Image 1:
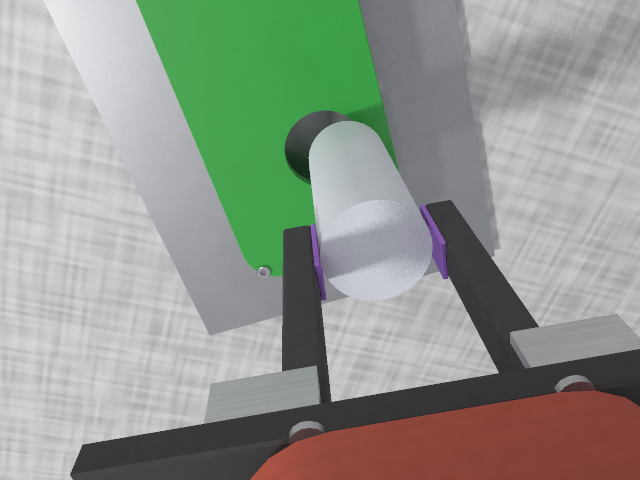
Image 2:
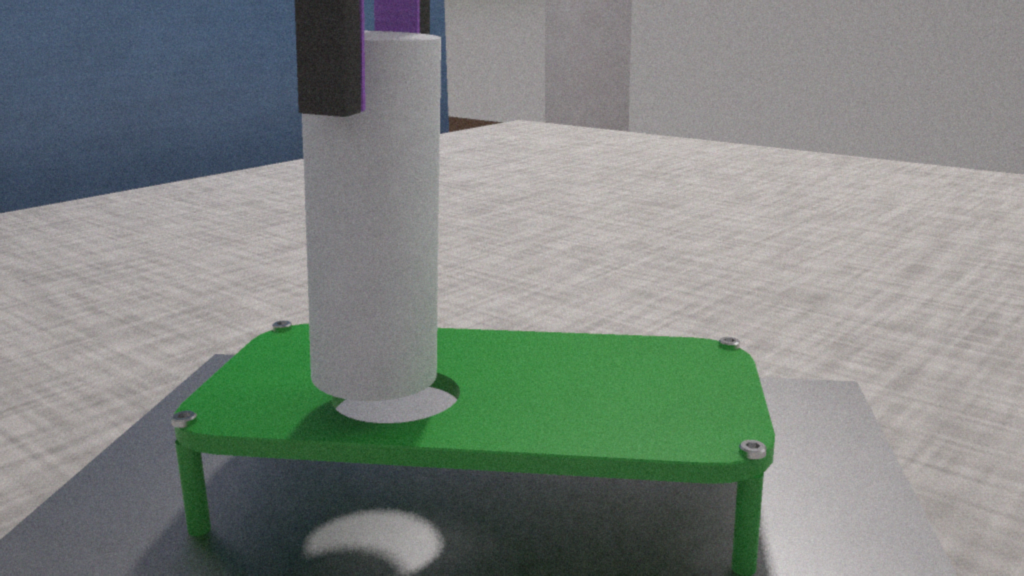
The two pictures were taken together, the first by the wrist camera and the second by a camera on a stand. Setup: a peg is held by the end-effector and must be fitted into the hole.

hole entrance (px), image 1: (324,149)
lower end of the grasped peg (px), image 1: (347,158)
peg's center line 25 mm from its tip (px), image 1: (355,184)
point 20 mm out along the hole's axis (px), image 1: (329,170)
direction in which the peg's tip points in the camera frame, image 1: [-0.06, -0.44, 0.90]
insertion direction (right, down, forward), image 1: [-0.08, -0.48, 0.87]
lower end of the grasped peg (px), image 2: (374,373)
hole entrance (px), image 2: (396,394)
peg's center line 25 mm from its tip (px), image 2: (373,264)
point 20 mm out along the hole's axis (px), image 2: (391,311)
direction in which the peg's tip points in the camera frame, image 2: [-0.04, 0.95, 0.32]
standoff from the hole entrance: 0.78 cm
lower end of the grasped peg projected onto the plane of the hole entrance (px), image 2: (376,406)
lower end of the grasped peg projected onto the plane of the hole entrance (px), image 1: (344,151)
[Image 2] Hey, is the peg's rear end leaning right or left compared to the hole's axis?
right
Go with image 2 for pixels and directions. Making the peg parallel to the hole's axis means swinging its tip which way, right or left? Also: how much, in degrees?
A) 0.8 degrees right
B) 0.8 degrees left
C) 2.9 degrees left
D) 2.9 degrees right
D
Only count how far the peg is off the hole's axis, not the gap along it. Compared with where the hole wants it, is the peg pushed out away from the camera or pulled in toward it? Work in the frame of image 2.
Pulled in
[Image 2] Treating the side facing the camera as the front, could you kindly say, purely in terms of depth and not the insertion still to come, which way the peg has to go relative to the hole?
Toward the back
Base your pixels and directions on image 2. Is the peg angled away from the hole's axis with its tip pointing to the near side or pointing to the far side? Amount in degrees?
0.9 degrees to the far side
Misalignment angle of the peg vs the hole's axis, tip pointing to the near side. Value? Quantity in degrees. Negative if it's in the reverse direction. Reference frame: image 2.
-0.9
